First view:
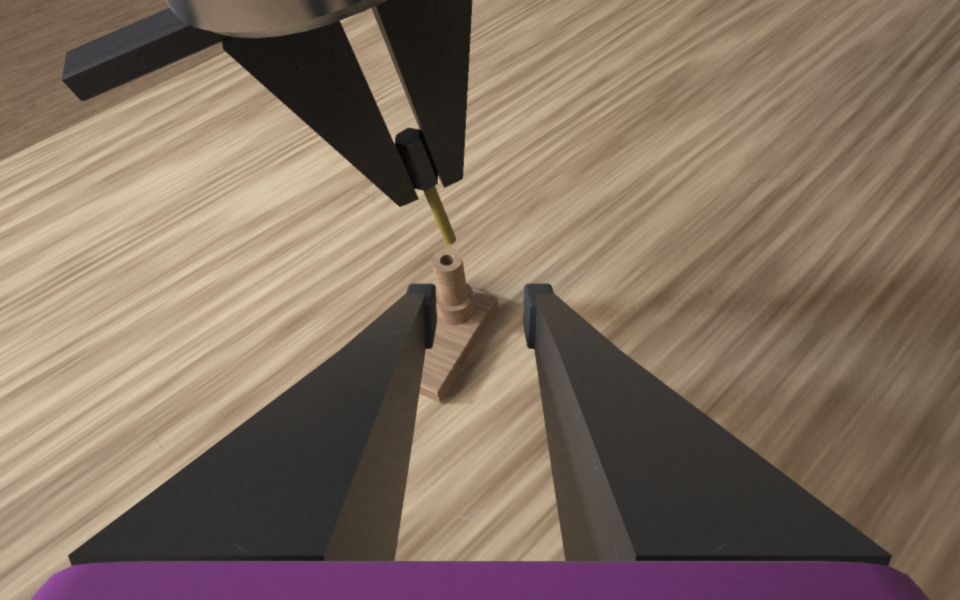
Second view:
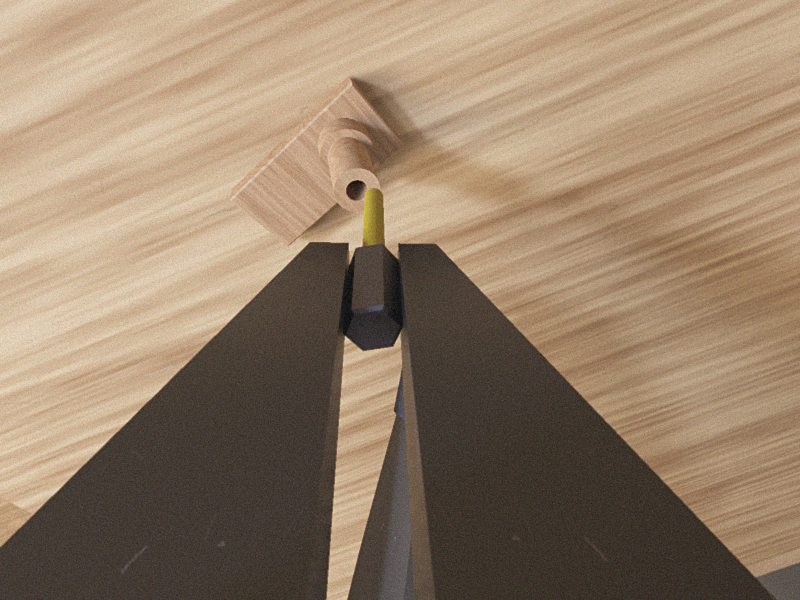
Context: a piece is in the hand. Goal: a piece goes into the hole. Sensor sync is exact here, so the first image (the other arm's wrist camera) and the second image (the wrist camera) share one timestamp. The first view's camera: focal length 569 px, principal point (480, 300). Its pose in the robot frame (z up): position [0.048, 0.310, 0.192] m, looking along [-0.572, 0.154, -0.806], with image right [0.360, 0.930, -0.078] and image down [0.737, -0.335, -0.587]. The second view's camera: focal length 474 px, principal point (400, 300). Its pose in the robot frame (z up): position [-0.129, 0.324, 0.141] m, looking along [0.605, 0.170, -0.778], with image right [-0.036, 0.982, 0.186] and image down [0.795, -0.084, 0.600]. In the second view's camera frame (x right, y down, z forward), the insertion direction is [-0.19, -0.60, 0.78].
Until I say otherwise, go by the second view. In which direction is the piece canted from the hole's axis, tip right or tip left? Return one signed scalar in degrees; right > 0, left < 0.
+8

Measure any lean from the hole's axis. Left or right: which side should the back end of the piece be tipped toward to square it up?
Right

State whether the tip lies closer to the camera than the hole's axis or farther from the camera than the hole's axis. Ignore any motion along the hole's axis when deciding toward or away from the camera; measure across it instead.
Closer

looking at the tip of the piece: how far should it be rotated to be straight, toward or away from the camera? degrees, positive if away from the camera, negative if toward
-4°

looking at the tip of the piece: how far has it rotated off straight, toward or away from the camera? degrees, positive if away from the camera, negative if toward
+4°
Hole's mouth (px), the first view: (447, 259)
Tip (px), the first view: (450, 239)
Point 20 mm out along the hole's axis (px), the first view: (439, 220)
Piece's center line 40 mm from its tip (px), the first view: (413, 151)
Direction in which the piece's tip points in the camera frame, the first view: [0.22, 0.55, 0.80]
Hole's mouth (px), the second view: (357, 190)
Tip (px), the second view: (374, 197)
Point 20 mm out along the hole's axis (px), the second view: (369, 233)
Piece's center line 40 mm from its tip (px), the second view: (373, 306)
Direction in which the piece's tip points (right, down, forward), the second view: [-0.04, -0.58, 0.81]
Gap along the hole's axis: 7 mm
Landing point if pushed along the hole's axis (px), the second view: (369, 183)
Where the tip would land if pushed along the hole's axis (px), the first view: (453, 253)

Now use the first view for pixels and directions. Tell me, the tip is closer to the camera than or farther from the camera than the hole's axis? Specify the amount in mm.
Farther, 2 mm

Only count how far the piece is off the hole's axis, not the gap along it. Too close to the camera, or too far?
Too far.
